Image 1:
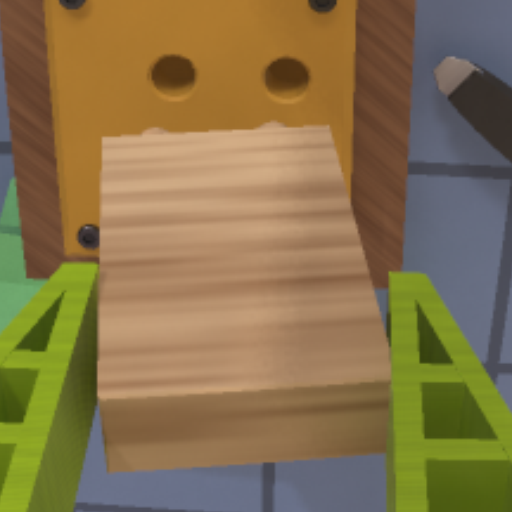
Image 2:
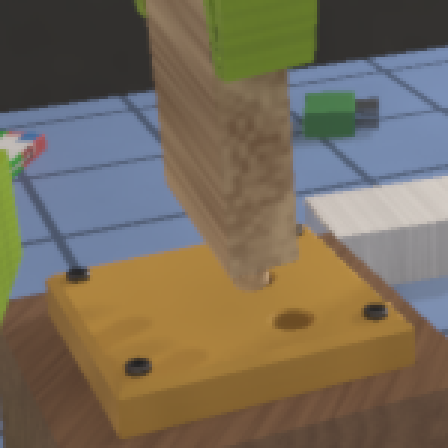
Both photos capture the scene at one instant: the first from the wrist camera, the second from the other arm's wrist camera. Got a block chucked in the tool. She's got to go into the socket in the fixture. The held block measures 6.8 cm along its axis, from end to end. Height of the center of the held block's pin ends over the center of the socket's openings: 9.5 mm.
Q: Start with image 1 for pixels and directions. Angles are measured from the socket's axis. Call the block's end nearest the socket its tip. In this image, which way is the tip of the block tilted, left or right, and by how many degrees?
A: Left, 10 degrees

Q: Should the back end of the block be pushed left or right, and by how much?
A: Left, 10°

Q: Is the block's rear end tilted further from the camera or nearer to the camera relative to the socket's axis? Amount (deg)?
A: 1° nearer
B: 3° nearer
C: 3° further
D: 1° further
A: C

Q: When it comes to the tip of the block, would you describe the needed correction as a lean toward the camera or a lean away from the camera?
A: Away

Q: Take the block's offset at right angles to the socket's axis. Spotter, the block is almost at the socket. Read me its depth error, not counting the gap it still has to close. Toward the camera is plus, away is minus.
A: -7.1 mm
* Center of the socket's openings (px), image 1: (229, 78)
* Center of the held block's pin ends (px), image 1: (213, 139)
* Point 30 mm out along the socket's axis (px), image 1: (211, 158)
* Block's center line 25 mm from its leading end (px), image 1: (224, 225)
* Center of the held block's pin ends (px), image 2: (232, 256)
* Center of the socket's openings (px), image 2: (271, 297)
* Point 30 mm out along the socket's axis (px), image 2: (265, 152)
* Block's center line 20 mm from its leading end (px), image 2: (224, 166)
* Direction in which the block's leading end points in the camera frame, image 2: [0.03, 0.87, 0.48]
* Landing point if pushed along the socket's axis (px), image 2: (234, 301)
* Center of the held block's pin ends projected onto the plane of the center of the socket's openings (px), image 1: (219, 115)

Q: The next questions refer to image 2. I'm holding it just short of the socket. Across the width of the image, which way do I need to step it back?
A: To the right.

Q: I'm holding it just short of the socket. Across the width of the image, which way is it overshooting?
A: To the left.
